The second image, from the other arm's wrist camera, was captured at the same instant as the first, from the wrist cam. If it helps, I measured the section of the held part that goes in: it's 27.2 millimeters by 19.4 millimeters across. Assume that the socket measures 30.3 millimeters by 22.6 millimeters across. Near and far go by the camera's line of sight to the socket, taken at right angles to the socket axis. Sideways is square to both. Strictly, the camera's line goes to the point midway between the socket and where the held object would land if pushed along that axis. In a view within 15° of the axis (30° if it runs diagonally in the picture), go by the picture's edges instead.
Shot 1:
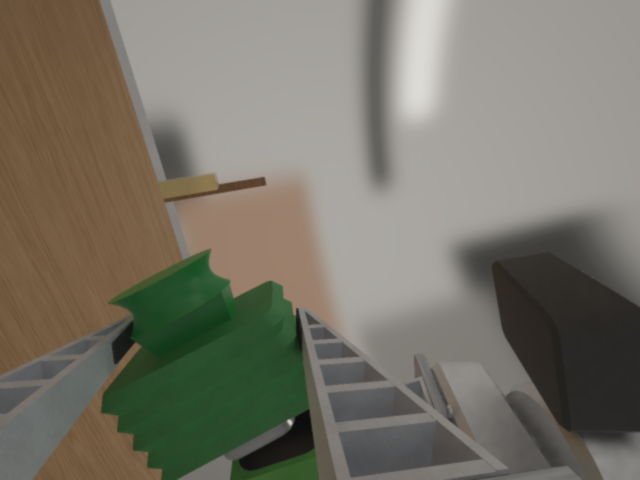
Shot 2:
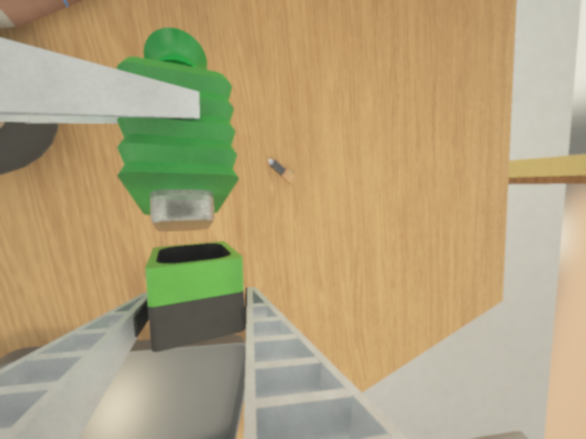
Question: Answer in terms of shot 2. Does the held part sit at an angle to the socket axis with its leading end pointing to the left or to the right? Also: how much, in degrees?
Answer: Left, 1 deg
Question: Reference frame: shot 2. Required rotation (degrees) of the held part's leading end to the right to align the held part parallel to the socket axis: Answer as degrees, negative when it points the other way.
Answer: 1
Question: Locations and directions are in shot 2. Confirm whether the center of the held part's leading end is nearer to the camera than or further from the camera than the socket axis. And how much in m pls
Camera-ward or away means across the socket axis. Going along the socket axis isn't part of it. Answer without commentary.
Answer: Further, 0.0044 m
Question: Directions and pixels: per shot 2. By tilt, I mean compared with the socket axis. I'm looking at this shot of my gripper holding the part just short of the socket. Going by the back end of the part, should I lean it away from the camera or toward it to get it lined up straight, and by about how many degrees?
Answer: Toward the camera, 14°
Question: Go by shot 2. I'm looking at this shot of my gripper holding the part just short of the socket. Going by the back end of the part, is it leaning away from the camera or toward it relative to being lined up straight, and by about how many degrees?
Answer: Away from the camera, 14°
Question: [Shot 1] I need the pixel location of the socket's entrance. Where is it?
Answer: (279, 433)
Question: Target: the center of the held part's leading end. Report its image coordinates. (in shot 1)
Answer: (262, 424)
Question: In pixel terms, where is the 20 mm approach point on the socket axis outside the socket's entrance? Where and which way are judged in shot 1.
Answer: (267, 390)
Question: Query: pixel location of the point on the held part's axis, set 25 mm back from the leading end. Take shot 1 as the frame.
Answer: (227, 372)
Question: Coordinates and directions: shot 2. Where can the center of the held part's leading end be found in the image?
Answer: (184, 226)
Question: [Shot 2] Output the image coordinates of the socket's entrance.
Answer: (193, 251)
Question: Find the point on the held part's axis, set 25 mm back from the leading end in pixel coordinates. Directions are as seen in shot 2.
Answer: (181, 159)
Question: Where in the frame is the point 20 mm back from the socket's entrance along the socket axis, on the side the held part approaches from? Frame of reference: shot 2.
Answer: (190, 194)
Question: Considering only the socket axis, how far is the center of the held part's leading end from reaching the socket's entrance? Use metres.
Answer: 0.0087 m
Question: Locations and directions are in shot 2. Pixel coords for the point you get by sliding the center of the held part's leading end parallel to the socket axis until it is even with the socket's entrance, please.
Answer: (185, 250)
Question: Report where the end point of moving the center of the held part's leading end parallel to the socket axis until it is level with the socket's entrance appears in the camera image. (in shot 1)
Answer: (267, 442)
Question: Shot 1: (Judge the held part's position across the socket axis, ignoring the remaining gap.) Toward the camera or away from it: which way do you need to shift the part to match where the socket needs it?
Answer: Away
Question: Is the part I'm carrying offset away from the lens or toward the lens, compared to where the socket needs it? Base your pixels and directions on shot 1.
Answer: It's offset toward the lens.
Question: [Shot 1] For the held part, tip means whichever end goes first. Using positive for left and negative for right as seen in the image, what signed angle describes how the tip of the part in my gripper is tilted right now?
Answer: -14°
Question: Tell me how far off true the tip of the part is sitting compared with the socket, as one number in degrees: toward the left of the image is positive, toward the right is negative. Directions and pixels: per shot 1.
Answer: -14°
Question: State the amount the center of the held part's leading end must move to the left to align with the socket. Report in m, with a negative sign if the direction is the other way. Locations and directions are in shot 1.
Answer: -0.0050
